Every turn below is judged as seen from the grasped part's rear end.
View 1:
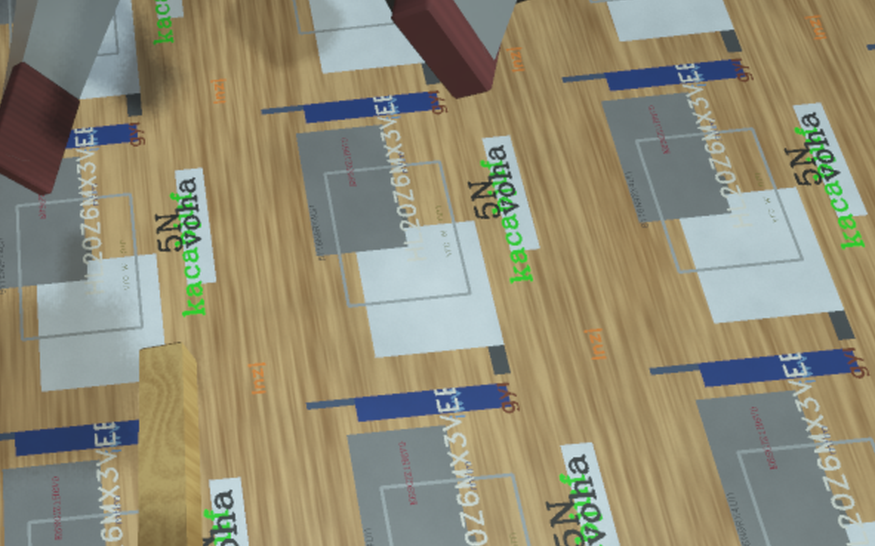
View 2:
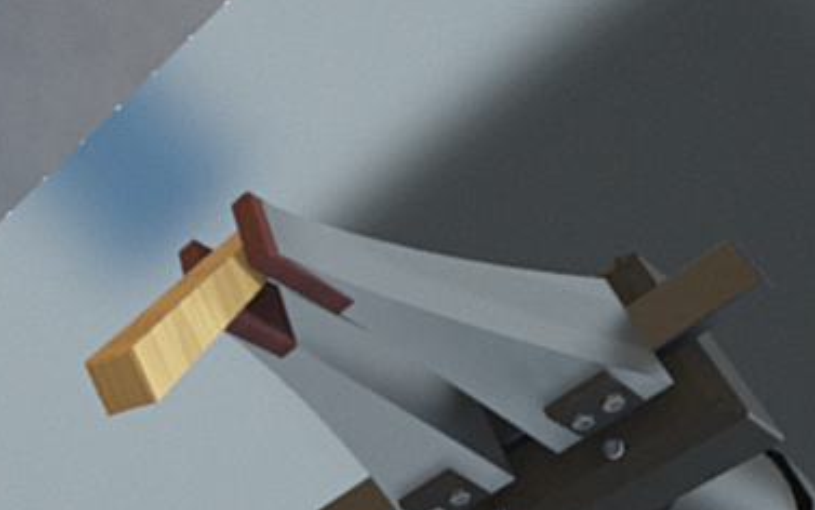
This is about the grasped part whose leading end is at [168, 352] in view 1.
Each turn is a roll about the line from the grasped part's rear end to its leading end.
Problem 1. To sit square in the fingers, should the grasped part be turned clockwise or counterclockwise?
Clockwise
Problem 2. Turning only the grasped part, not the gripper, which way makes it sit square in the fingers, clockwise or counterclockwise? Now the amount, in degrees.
Clockwise, 20 degrees
